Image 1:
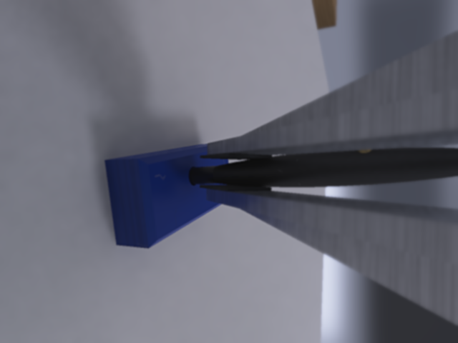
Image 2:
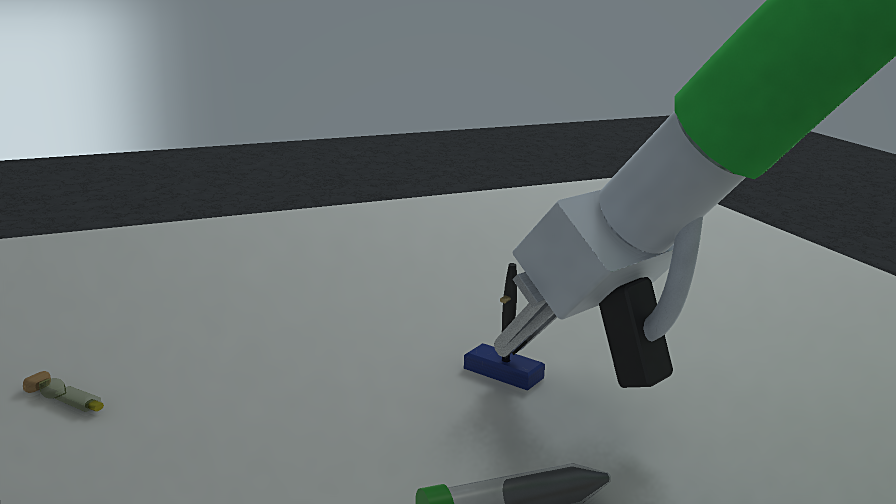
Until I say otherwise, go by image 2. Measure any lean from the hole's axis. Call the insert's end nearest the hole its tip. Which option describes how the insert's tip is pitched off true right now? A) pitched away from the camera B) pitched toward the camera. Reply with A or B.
A
